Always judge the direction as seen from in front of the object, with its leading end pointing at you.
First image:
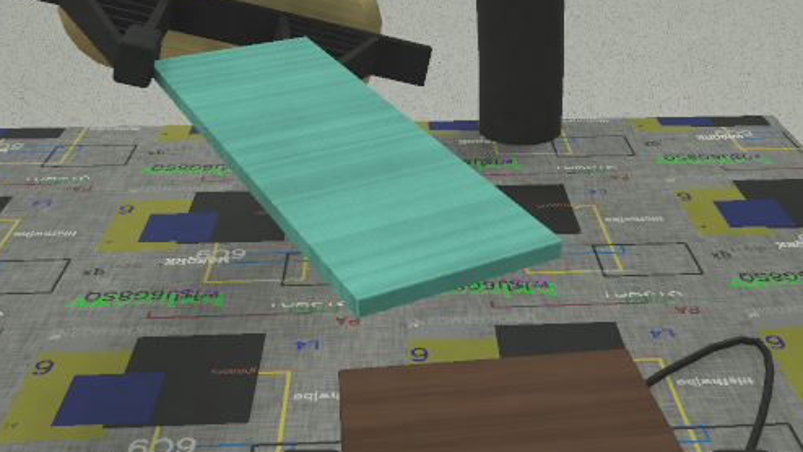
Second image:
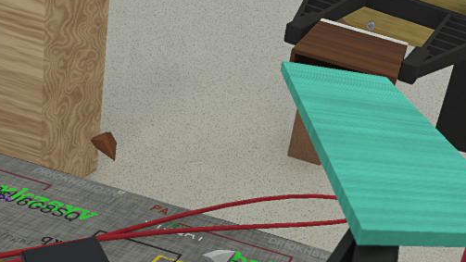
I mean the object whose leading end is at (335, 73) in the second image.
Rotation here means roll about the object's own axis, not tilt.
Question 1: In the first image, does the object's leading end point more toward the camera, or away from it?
Toward

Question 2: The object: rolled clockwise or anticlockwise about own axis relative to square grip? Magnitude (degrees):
Anticlockwise, 16 degrees

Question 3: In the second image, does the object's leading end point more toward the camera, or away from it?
Away
